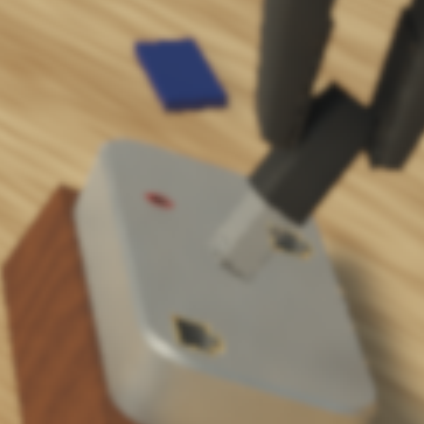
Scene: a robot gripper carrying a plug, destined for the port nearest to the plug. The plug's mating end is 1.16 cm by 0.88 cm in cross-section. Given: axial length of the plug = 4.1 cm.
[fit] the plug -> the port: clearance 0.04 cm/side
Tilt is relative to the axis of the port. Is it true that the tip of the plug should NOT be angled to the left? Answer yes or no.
yes

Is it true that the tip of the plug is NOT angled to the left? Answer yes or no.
no

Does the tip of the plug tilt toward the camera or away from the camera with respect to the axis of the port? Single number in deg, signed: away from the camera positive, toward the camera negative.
-14.4

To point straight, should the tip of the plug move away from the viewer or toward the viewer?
away

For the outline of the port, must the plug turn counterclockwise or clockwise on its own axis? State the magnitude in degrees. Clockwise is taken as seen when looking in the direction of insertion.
Hard to tell from this view: somewhere between 8.0° clockwise and 21.0° counterclockwise. A closer look or another angle would help.

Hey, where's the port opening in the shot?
[193, 334]

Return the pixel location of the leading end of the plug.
[225, 264]

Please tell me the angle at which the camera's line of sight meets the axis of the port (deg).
66.5°

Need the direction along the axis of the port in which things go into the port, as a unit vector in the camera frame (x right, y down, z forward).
[-0.38, 0.78, 0.49]

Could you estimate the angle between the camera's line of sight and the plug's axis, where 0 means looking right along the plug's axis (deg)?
82.7°

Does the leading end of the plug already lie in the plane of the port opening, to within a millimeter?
No

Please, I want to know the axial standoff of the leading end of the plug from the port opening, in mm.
18 mm

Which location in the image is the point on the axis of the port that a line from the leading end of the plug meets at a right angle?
[226, 259]
